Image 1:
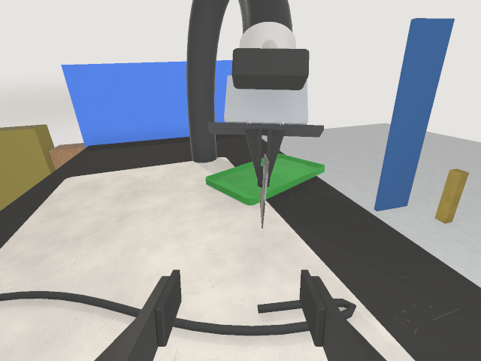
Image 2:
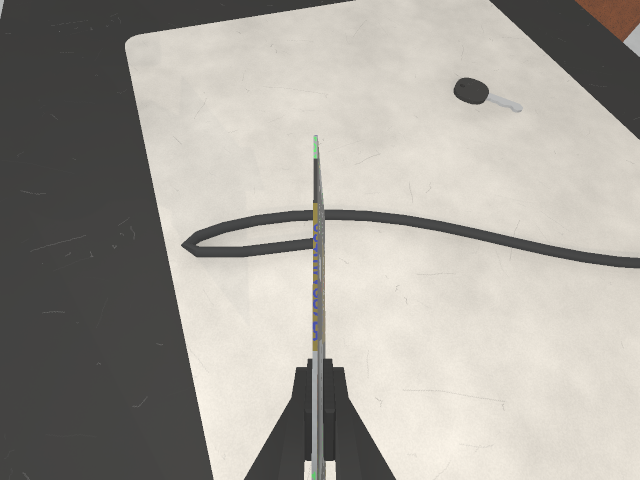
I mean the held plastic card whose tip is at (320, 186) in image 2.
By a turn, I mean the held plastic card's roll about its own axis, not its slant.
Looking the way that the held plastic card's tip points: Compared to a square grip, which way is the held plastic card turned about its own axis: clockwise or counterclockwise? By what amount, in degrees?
Counterclockwise, 2°

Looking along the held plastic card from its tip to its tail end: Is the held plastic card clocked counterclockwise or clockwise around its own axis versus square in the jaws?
Clockwise

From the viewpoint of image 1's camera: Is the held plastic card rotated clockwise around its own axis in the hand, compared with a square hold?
Yes

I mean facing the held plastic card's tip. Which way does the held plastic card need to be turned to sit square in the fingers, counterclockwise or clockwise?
Counterclockwise
